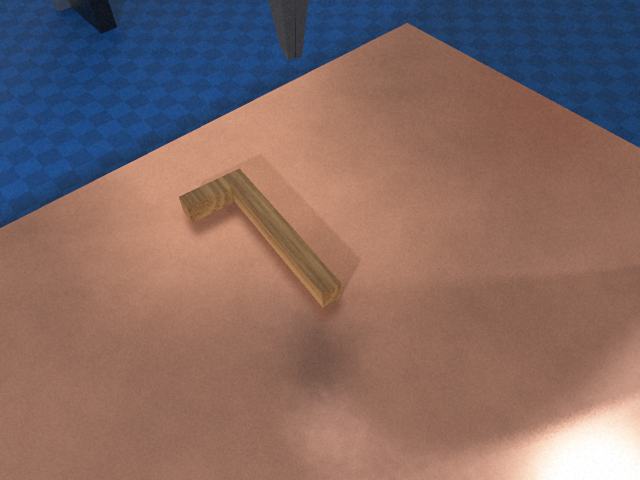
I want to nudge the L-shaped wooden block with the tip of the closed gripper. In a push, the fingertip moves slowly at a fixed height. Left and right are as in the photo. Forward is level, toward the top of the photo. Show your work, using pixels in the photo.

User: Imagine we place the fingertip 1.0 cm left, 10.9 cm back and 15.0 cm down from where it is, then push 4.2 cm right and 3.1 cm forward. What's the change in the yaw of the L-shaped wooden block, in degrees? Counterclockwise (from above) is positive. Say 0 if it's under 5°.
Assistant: Center of mass: [262, 224]
Path: [289, 319] to [345, 283]
Looking along the push, its line passes 8.7 cm right of the center of mass.
Pushing on the right turns it counterclockwise.
Answer: 16
